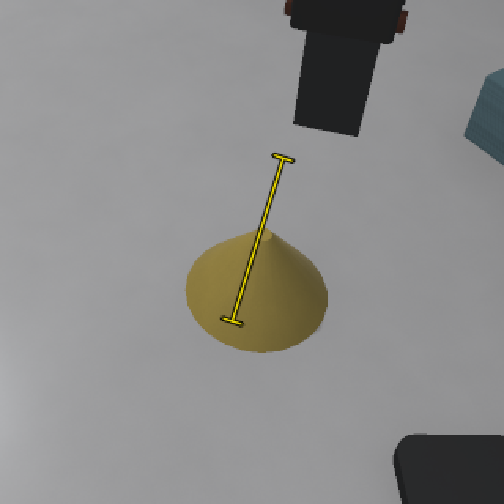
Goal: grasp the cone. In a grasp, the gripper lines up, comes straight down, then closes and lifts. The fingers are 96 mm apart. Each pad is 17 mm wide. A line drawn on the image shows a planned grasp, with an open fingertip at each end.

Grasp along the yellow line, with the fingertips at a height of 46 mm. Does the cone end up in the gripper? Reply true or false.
false
